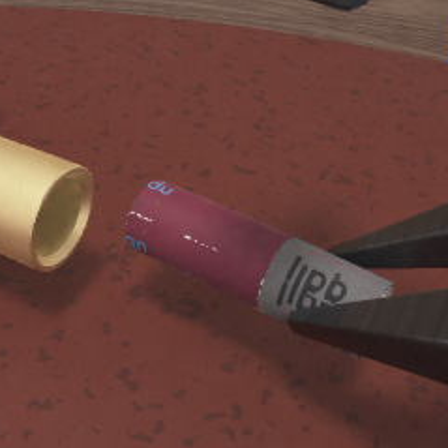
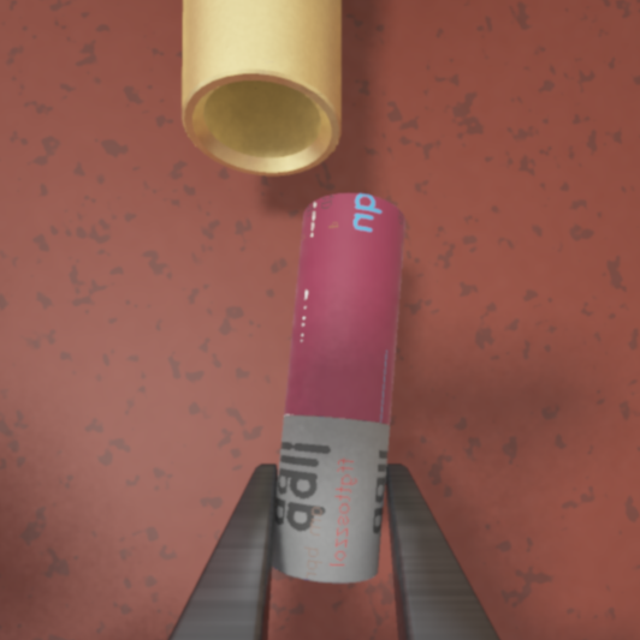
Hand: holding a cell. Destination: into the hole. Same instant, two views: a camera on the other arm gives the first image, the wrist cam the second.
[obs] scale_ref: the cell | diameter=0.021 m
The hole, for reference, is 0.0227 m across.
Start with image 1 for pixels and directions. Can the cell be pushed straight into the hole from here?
Not yet. Tilt the cell's rear end 2° toward the top of the picture and 5° to the far side, pivoting on its tip. Shift the cell 10.0 mm toward the bottom of the picture and 15.9 mm to the near side. Then guide it straight in.

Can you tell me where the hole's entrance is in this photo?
(64, 220)

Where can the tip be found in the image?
(146, 214)

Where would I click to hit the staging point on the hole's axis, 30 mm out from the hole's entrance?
(161, 261)

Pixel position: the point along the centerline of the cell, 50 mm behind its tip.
(306, 287)

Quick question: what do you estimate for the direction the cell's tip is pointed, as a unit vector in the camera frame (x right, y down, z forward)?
[-0.81, -0.44, 0.40]

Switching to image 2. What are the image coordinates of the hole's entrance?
(263, 133)

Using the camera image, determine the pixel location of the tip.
(354, 220)

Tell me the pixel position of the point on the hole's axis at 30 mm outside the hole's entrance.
(262, 284)

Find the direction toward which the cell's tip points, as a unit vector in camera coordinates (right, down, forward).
[0.09, -0.99, 0.08]

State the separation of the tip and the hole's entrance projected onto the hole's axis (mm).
15.1 mm

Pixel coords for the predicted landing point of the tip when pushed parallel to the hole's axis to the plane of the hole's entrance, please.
(353, 149)

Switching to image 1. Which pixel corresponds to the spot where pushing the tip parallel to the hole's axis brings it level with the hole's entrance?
(101, 196)

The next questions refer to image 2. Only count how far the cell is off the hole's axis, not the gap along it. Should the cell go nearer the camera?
Yes

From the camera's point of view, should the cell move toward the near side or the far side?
Toward the near side.

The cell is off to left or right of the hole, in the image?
Right

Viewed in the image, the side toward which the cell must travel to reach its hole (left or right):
Left
